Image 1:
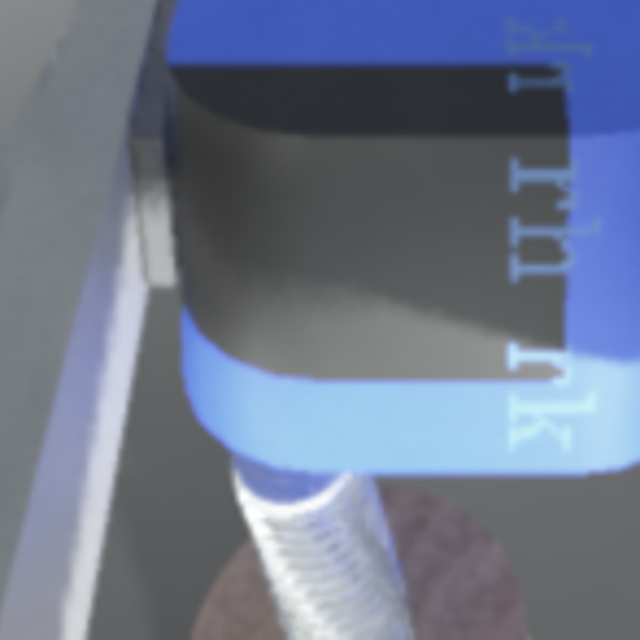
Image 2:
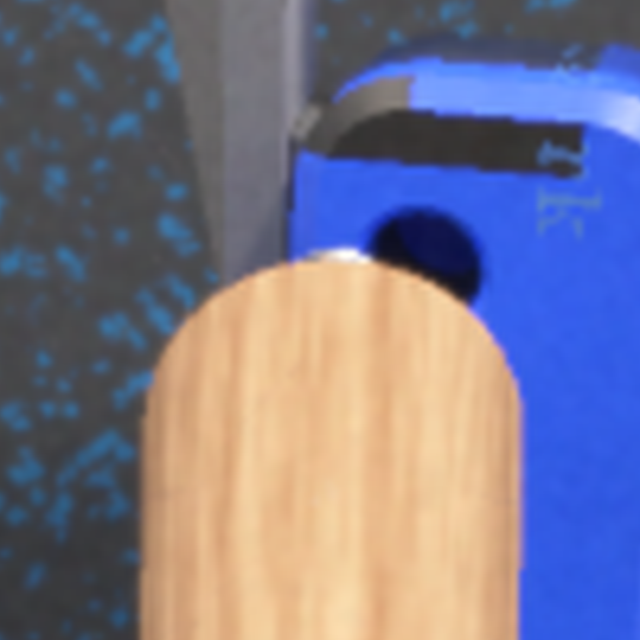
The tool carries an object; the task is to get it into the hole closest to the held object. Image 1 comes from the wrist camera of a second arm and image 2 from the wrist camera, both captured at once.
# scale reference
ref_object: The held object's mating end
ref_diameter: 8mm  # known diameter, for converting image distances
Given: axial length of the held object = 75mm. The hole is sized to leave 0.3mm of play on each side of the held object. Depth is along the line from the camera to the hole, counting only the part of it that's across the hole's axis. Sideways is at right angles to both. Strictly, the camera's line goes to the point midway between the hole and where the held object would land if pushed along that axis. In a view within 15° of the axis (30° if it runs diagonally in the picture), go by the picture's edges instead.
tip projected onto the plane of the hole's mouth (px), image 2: (358, 267)
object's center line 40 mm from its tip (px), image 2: (330, 613)
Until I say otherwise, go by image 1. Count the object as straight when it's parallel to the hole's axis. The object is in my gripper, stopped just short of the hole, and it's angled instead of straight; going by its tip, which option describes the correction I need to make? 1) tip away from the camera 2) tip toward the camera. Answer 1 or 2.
1
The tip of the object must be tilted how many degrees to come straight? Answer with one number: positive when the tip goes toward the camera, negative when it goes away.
-8°
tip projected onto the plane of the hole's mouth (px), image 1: (290, 315)
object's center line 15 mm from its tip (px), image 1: (342, 601)
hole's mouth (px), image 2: (419, 275)
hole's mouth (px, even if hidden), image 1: (364, 313)
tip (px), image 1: (295, 448)
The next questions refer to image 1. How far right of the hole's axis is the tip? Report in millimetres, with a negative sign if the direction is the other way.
-4.3
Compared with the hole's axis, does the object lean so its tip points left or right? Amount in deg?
left, 10 deg
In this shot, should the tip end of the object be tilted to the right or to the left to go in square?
It should be tilted to the right.
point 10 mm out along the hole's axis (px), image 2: (399, 311)
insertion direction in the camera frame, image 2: [0.17, -0.27, 0.95]
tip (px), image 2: (336, 301)
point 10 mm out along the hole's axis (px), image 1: (367, 451)
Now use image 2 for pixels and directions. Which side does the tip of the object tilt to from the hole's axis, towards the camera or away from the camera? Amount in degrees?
towards, 4 deg
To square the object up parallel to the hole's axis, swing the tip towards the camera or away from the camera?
away
